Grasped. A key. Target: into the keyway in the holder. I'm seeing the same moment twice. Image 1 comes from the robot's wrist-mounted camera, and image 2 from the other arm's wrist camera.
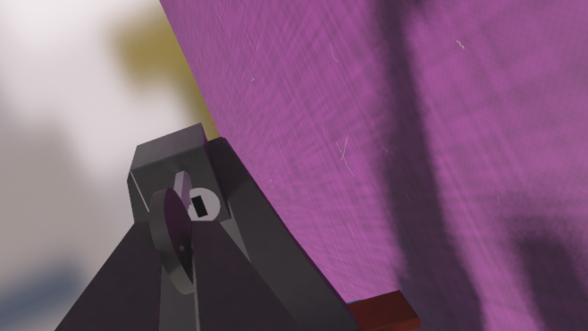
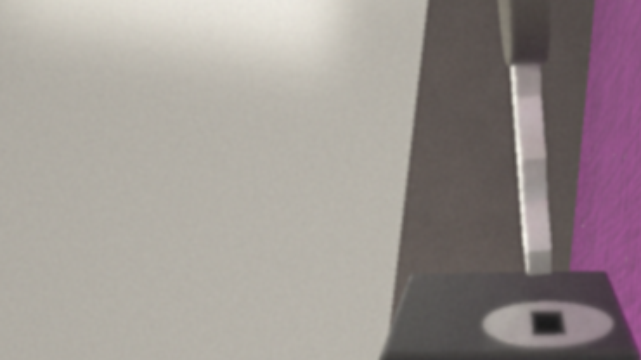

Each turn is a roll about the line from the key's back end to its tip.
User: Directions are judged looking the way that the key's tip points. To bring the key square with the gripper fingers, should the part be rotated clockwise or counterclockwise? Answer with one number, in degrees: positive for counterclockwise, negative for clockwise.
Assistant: -23
